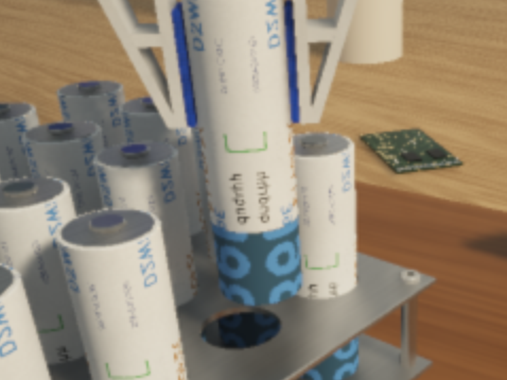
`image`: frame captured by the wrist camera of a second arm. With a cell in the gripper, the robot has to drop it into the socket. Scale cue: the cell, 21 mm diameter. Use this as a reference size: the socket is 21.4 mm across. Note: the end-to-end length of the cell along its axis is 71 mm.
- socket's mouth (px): (240, 327)
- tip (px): (261, 286)
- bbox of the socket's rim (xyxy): [199, 306, 281, 349]
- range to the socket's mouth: 20.7 cm
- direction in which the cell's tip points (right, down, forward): [0.01, 0.83, 0.55]
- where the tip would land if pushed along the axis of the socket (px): (265, 324)
